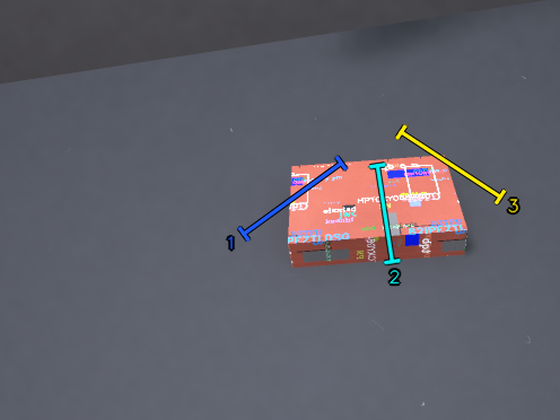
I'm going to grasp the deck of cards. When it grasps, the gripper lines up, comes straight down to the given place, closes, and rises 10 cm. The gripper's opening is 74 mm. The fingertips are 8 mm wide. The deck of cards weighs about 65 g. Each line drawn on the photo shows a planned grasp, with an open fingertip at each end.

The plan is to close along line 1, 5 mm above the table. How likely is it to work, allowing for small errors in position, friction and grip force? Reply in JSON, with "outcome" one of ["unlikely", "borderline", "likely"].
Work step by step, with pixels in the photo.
Open fingertips: (243, 233) and (341, 163)
Way in: clear.
The fingers overlap it by 12 mm from their tips.
They meet a corner or a slope.
That's too steep for friction to hold.
Answer: {"outcome": "unlikely"}
